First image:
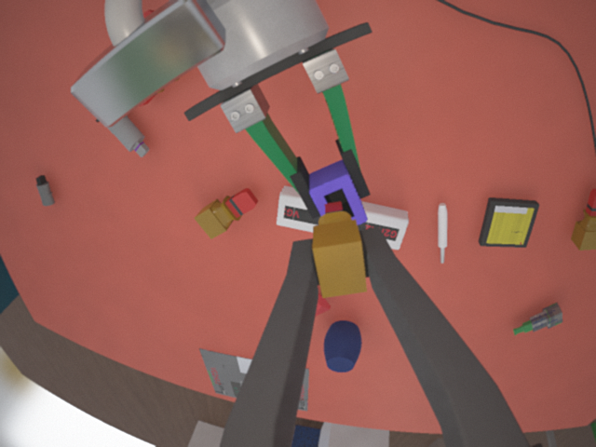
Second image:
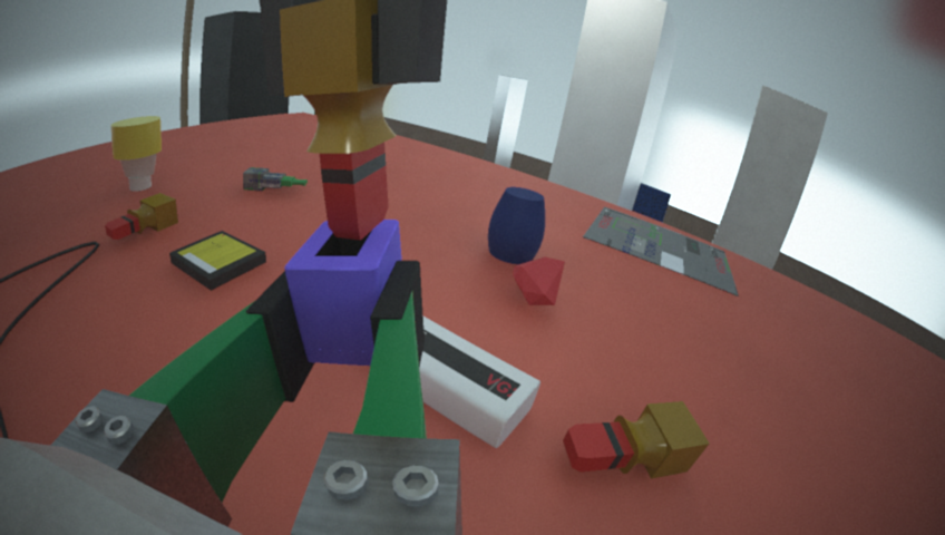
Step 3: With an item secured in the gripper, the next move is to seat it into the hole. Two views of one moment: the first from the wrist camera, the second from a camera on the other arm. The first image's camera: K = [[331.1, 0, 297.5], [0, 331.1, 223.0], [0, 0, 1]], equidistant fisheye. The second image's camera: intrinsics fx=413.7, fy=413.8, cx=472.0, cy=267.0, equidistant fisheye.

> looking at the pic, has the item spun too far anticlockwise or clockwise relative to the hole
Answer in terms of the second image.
clockwise
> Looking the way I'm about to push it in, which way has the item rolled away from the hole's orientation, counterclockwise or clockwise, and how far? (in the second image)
Clockwise, 14°.
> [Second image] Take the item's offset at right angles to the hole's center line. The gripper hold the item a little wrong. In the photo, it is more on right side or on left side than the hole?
Right side
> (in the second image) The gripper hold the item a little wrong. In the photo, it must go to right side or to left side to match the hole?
Left side
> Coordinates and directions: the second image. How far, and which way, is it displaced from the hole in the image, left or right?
4 mm right
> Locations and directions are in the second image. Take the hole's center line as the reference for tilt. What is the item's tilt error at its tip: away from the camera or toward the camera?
The tip is off by 2° away from the camera.
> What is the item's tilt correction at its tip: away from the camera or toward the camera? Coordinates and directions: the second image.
The tip needs 2° toward the camera.
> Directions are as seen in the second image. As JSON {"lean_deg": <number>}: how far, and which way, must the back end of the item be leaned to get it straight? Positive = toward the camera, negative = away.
{"lean_deg": -2}
